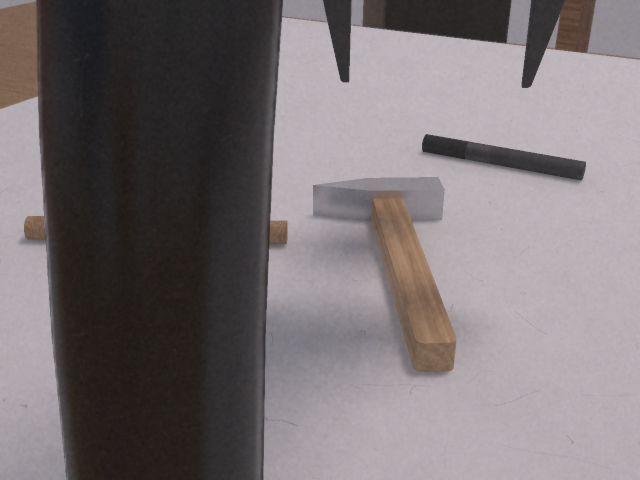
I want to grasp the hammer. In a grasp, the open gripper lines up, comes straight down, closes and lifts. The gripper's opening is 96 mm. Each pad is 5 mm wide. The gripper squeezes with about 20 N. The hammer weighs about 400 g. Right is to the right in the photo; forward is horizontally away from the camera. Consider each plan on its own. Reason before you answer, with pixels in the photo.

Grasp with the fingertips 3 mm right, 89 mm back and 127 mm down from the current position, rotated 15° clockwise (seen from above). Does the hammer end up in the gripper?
Open fingertips: (356, 348) and (535, 383)
Their height above the table: 3 mm
Way in: clear.
The fingers overlap it by 15 mm from their tips.
They meet a corner or a slope.
That's too steep for friction to hold.
Answer: No.

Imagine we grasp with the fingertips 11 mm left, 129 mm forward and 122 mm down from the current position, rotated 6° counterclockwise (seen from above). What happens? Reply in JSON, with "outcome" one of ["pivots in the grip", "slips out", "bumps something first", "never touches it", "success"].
Open fingertips: (324, 192) and (448, 192)
Their height above the table: 8 mm
Way in: clear.
Between the pads: nothing. They close 5 mm to the side of it.
Answer: {"outcome": "never touches it"}

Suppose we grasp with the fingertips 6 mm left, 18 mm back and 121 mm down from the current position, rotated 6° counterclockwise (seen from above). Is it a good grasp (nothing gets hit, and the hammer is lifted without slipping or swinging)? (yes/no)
Open fingertips: (335, 287) and (492, 287)
Their height above the table: 10 mm
Way in: clear.
The fingers overlap it by 9 mm from their tips.
Width at the pads: 21 mm
Once gripped, the pads press on it head-on.
Weight: about 400 g
Center of mass: (391, 206), 114 mm horizontally from the middle of where it's gripped
That's more twist than the pads can resist.
Answer: no

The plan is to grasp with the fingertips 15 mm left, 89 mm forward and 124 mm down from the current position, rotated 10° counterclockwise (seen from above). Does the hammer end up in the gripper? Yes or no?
Open fingertips: (319, 220) and (449, 215)
Their height above the table: 6 mm
Way in: clear.
The fingers overlap it by 13 mm from their tips.
Width at the pads: 22 mm
Once gripped, the pads press on it head-on.
Weight: about 400 g
Center of mass: (391, 206), 7 mm horizontally from the middle of where it's gripped
The pads can hold that.
Answer: Yes
